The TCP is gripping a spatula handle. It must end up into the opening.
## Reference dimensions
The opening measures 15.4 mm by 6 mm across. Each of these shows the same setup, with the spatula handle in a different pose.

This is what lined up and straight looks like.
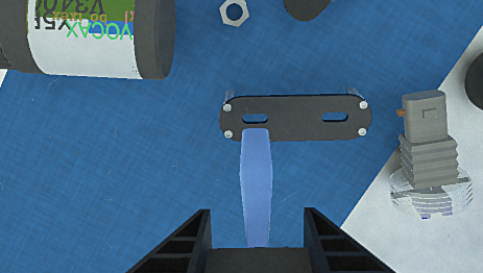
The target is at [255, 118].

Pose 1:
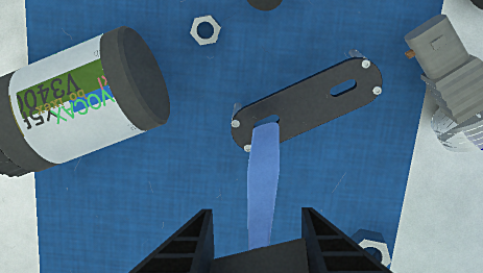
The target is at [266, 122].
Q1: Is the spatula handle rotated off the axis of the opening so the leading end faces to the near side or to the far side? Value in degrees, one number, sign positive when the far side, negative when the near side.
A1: -1
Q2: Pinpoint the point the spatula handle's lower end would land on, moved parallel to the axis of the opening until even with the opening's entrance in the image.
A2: [265, 119]

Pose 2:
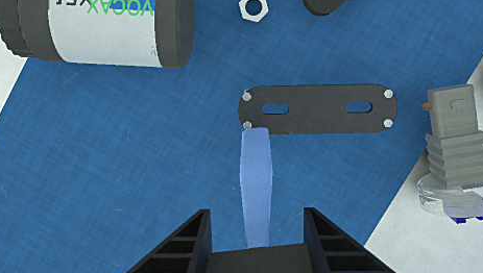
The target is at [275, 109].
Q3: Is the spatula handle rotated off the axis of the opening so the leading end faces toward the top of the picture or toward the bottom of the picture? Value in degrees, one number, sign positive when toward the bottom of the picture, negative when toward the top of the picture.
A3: -10
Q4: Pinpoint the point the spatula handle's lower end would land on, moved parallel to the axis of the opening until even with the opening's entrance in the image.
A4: [255, 127]

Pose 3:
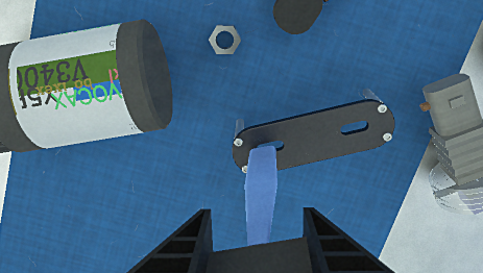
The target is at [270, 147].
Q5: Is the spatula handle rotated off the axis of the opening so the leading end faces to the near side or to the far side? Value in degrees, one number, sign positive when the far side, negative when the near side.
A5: 6
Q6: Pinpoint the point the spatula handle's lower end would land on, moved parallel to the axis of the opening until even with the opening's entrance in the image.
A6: [262, 149]

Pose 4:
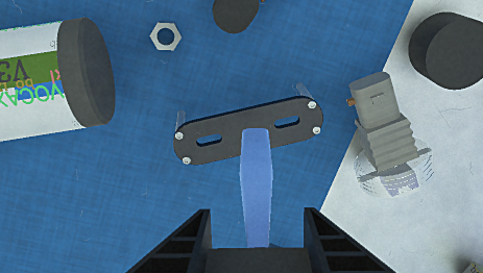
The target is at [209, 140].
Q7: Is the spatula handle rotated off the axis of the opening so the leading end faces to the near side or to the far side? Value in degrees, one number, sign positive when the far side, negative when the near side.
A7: 5
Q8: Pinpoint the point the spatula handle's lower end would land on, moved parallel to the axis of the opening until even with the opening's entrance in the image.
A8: [252, 118]

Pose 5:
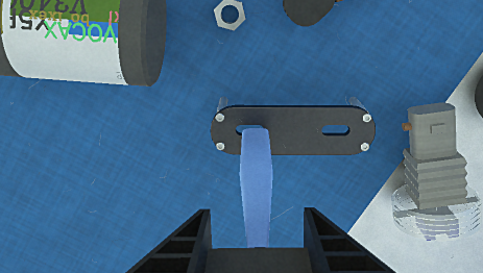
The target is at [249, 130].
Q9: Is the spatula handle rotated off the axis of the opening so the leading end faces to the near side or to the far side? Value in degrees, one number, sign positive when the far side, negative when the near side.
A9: 0
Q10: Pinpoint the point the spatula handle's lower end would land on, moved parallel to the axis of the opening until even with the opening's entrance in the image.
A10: [255, 130]

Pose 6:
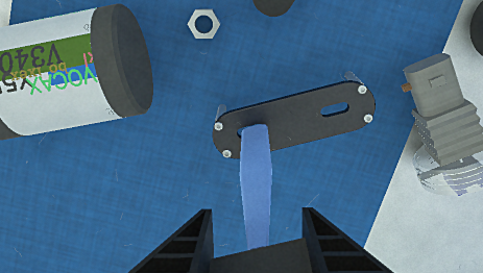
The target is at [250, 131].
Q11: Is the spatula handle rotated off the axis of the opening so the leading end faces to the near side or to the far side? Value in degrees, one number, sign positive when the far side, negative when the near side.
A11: -1
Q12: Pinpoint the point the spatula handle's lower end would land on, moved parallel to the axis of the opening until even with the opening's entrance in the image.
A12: [254, 128]

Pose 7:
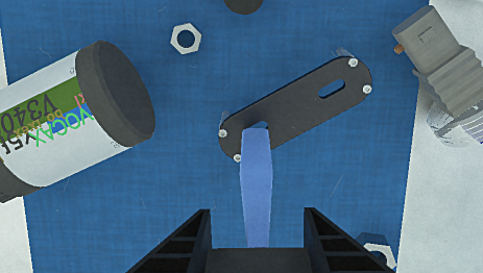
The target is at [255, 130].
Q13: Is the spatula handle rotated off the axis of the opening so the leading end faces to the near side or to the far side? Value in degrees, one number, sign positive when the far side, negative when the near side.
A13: 0
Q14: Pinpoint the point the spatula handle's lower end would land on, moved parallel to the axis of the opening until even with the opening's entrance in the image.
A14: [255, 130]
